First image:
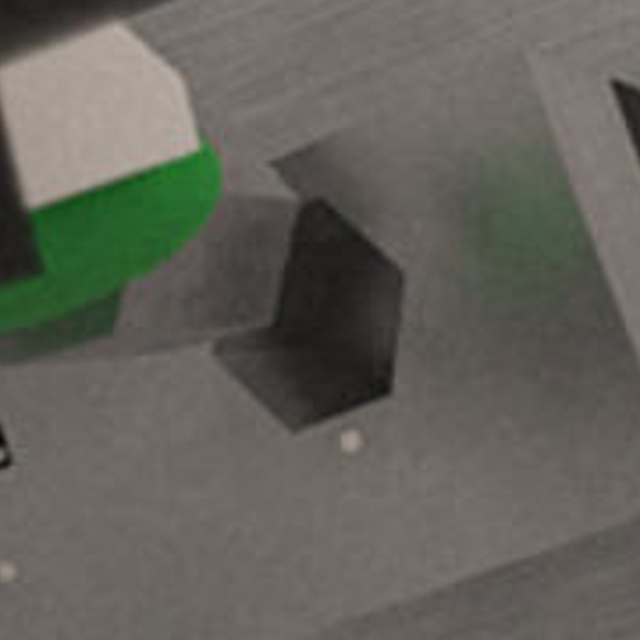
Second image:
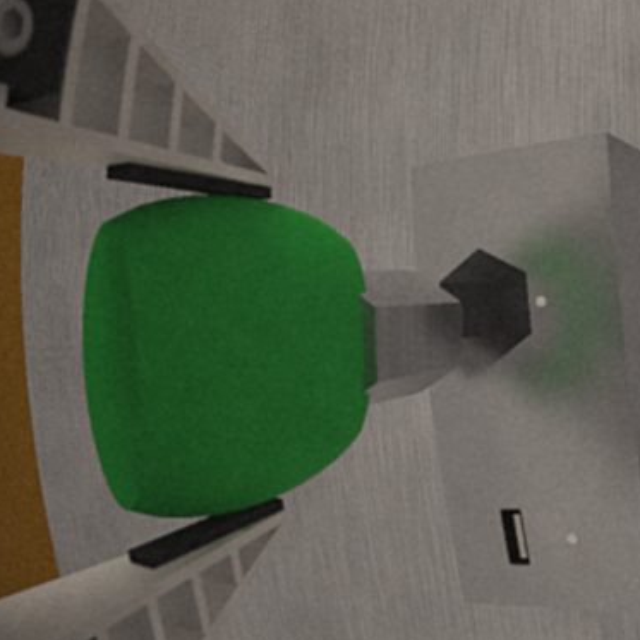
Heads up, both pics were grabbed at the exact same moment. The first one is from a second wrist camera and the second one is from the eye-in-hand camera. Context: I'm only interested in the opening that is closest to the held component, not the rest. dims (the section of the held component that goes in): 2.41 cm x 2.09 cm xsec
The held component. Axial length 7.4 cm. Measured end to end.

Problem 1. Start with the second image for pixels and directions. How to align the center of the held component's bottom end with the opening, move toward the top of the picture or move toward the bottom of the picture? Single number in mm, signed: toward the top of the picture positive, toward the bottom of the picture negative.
3.6
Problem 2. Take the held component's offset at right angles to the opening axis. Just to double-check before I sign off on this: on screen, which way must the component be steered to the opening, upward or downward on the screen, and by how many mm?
Upward, 3.6 mm
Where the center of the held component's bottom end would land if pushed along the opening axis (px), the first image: (245, 234)
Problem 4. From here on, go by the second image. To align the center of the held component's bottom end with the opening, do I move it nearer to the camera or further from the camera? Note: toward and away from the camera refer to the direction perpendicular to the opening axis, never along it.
Nearer
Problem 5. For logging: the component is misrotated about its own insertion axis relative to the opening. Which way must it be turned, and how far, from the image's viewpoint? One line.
counterclockwise 5.7 degrees
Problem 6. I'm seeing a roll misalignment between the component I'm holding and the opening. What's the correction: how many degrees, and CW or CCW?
5.7° CCW
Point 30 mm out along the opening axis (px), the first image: (149, 326)
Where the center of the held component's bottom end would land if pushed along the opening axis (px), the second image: (445, 328)
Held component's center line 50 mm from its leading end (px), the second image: (238, 353)
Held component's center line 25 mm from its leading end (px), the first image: (54, 226)
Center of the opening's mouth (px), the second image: (483, 307)
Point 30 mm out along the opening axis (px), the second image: (399, 313)
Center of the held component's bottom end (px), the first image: (201, 232)
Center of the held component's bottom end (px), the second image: (421, 331)
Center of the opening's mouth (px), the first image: (305, 315)
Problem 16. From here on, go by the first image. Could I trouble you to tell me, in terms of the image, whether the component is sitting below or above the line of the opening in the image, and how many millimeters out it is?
Above, 8.3 mm
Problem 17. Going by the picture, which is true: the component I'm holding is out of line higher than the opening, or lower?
higher
